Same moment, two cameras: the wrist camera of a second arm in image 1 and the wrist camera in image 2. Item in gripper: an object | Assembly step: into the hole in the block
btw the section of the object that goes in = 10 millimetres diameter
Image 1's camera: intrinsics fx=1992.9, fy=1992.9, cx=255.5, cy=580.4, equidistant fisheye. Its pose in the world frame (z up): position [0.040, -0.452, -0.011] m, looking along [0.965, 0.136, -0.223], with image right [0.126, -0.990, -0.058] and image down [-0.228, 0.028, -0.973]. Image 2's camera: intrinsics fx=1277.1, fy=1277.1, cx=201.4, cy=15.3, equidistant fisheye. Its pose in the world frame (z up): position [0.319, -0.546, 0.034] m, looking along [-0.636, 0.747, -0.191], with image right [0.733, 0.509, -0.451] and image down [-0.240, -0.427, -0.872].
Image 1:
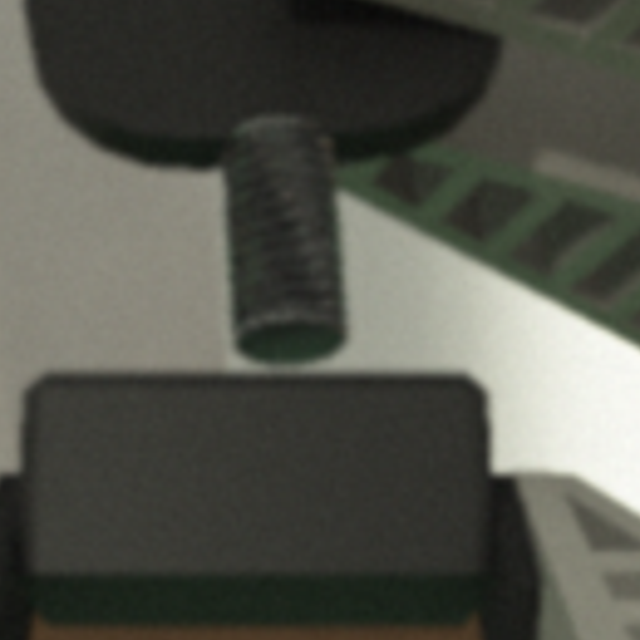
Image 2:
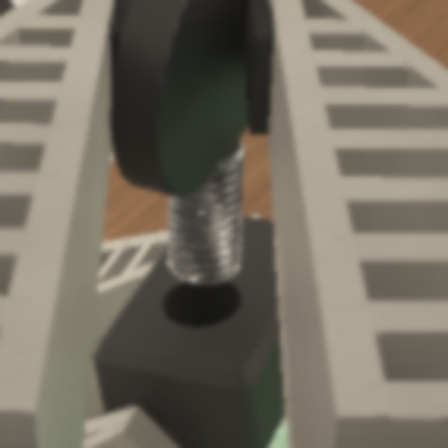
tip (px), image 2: (204, 264)
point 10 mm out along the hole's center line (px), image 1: (306, 292)
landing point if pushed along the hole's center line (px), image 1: (291, 409)
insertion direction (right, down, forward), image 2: [0.10, 0.89, 0.44]
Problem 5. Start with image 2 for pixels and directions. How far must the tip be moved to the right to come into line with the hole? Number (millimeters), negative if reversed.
-1
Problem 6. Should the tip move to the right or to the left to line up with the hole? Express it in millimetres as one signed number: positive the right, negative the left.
-1
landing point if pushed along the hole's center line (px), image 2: (208, 296)
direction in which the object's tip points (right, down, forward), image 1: [0.06, 0.95, -0.31]
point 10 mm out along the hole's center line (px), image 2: (194, 243)
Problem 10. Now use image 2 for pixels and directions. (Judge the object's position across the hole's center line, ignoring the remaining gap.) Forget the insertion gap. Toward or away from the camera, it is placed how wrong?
Too far away from the camera
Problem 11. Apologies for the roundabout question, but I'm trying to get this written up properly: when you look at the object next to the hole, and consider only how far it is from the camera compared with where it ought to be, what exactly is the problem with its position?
It's too far from the camera
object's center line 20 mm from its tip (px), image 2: (207, 139)
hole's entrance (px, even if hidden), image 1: (307, 407)
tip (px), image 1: (290, 344)
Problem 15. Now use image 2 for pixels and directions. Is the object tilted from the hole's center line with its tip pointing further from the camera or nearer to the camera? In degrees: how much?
0.0°
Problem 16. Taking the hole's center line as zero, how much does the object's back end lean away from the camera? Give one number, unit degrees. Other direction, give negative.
0.0
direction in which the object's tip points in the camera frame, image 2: [-0.02, 0.90, 0.43]
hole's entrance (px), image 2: (201, 301)
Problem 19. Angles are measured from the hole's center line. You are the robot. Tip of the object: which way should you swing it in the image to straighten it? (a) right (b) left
a
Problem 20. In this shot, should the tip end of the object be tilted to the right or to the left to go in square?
It should be tilted to the right.
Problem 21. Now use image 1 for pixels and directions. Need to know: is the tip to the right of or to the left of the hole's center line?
left
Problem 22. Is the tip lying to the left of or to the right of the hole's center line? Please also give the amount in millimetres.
1 mm left
